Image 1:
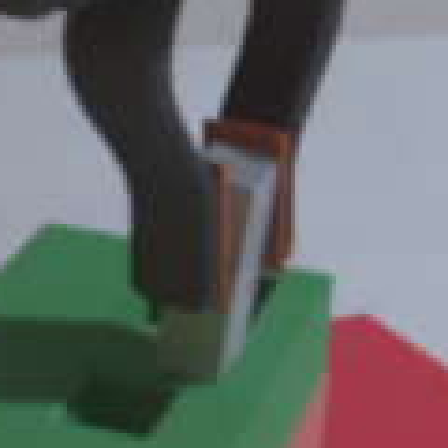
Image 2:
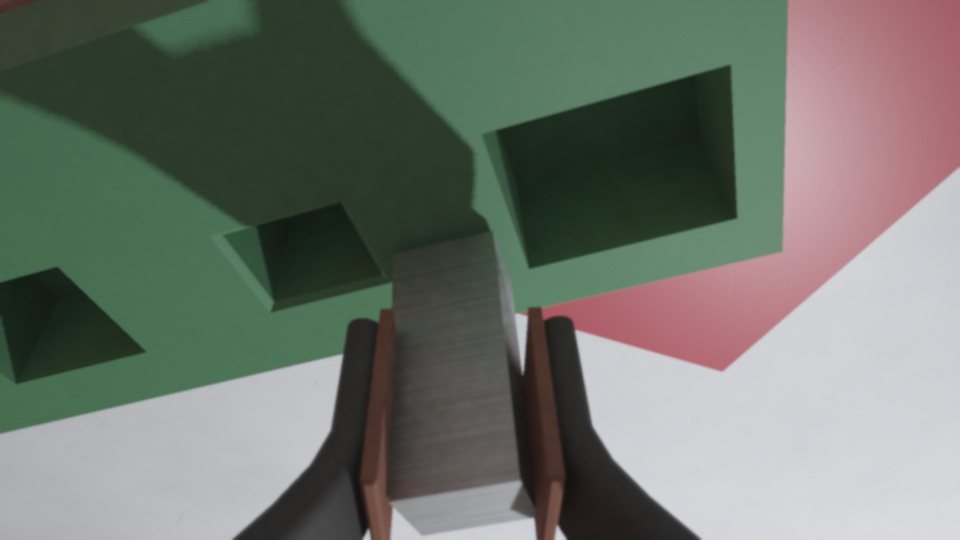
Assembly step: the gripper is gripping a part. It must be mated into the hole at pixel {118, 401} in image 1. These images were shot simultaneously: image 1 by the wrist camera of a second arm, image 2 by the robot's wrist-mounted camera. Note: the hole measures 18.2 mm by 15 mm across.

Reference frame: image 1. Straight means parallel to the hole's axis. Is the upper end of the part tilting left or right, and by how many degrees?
Right, 5 degrees
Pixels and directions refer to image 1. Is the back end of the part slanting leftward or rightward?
It slants rightward.
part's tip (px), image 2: (453, 267)
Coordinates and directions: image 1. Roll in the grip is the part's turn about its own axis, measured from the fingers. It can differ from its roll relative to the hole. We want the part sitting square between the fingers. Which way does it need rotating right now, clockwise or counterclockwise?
It needs rotating clockwise, by 15°.
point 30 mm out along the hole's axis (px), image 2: (271, 441)
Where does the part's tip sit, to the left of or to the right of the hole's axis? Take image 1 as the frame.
right
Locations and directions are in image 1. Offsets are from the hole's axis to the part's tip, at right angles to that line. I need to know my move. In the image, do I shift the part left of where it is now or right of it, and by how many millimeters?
Left of it, 13 mm
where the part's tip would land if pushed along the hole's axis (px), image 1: (198, 360)
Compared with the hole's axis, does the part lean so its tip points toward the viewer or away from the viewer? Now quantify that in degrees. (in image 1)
2° away
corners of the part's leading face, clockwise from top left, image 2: (392, 253), (493, 230), (511, 280), (418, 300)
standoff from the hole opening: 0.001 m
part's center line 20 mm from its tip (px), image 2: (460, 384)
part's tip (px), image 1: (198, 356)
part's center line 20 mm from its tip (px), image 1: (217, 254)
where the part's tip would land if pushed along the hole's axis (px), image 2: (453, 263)
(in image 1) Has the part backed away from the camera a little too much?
Yes
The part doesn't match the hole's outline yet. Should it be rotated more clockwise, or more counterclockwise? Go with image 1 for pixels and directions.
It should be rotated more counterclockwise.
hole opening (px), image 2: (304, 260)
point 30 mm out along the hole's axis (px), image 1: (129, 234)
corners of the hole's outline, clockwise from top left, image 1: (93, 370), (177, 387), (144, 435), (56, 416)
